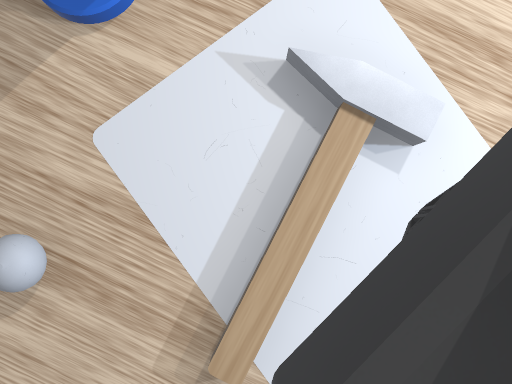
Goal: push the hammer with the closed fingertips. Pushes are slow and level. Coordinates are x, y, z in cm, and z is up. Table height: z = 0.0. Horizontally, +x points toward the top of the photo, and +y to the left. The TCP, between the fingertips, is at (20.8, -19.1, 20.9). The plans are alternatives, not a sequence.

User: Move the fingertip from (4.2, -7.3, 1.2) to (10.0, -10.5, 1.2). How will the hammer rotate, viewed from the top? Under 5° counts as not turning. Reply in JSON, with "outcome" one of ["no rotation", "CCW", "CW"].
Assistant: {"outcome": "no rotation"}

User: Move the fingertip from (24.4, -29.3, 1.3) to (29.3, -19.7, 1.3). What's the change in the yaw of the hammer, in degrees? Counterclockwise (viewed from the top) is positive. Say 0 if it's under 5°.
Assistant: 0

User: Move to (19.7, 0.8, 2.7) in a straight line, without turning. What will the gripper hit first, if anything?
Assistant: Nothing

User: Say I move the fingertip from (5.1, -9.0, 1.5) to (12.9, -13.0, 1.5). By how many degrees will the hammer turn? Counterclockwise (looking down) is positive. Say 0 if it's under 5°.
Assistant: 0
